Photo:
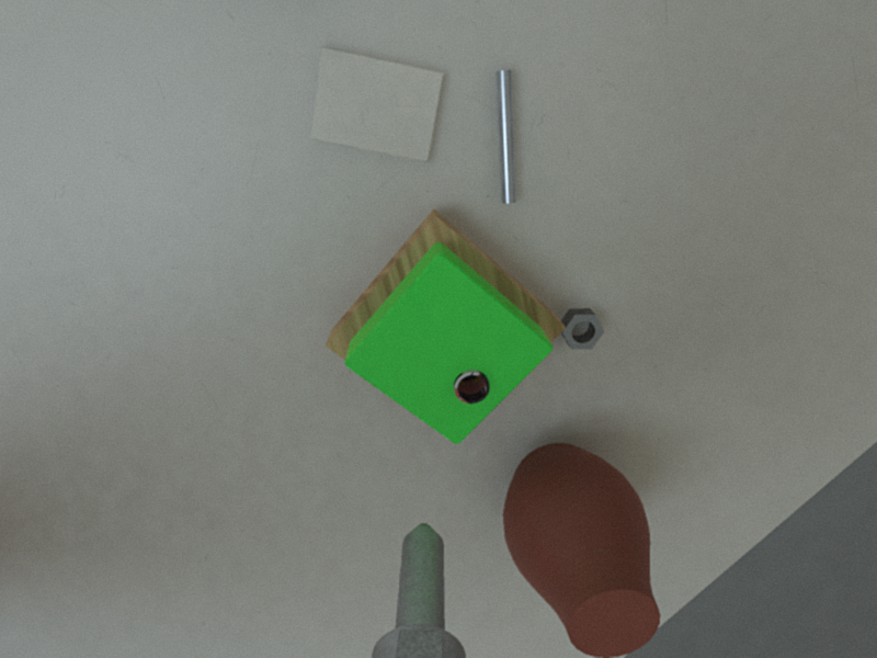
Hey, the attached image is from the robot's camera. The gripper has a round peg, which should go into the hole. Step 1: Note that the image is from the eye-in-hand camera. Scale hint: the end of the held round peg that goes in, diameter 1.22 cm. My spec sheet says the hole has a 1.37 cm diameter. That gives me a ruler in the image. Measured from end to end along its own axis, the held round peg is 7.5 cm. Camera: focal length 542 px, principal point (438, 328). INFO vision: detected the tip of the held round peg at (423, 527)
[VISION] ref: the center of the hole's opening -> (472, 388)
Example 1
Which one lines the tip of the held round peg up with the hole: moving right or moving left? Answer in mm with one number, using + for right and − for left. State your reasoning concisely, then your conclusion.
Tip at (423, 527), hole at (472, 388)
Gap along the axis ≈ 88.5 mm
Pushed straight in, it lands at (418, 390)
Its miss has a component of 53.4 px left
Scale that way ≈ 2.18 px/mm
Offset = 53.4 / 2.18 = 24.5 mm
=> 24.5

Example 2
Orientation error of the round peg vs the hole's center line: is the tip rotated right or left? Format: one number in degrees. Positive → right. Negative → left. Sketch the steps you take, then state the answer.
Tip at (423, 527)
30 mm back along its center line: (420, 609)
If it were straight, that would be at (426, 611)
The difference has a component of 5.9 px left
At about 3.93 px/mm, that's 5.9 / 3.93 = 1.5 mm
Its back end leans asin(1.5 / 30) = 3° that way, so its tip points right
=> 3

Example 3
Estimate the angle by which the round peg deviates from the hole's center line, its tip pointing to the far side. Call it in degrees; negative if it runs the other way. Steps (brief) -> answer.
If it were straight, the round peg would be seen about 42° from end-on
It's seen about 41° from end-on
Its back end leans 42 - 41 = 1° to the near side, so its tip points to the far side
=> 1
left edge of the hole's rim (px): (457, 390)
